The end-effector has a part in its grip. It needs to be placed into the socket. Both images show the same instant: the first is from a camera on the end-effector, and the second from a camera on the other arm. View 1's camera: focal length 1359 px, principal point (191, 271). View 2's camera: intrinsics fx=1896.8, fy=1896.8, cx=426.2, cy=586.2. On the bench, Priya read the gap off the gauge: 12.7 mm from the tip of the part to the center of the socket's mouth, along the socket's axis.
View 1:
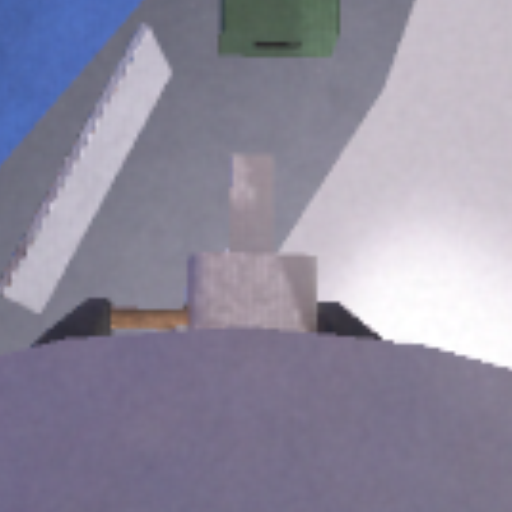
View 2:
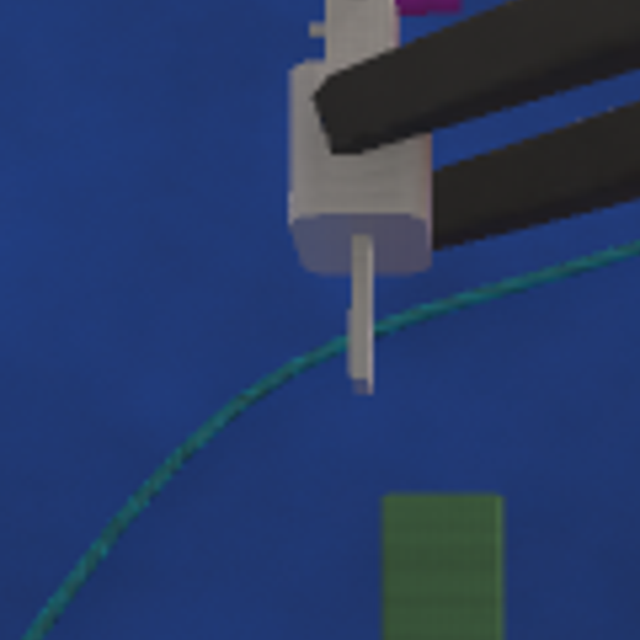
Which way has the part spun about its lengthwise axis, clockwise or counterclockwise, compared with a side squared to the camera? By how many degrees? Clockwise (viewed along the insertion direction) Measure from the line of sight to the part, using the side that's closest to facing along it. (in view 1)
Hard to tell from this view: probably between 17 deg clockwise and 25 deg counterclockwise. A closer look or another angle would help.
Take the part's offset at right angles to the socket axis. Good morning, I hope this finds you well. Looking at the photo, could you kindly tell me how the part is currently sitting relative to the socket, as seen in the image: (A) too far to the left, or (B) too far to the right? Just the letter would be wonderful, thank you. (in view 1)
A
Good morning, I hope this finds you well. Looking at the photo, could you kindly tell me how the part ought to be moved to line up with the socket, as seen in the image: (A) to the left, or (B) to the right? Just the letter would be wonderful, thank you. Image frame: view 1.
B
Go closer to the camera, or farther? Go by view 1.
Closer.
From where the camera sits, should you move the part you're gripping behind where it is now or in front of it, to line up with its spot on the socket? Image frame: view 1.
In front
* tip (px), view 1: (251, 155)
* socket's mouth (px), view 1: (277, 45)
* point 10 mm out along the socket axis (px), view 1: (276, 122)
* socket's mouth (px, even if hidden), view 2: (441, 512)
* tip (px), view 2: (361, 385)
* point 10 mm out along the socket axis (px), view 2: (441, 405)
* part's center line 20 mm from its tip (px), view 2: (363, 182)
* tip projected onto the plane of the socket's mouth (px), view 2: (360, 519)
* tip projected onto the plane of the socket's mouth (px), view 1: (252, 61)
